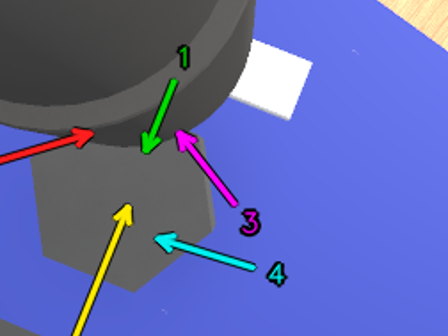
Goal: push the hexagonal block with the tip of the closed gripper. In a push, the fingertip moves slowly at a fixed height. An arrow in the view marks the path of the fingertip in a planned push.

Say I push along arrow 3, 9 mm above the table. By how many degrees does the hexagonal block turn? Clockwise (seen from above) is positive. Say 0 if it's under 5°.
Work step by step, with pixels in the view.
The push goes from (234, 204) to (179, 133).
In the view, it goes mostly up.
The center of mass is at (129, 193). Projected to the push's height, it's at (133, 192).
The push's line passes right of the center of mass.
Pushing up, right of the center of mass, turns it counterclockwise.
Answer: -23
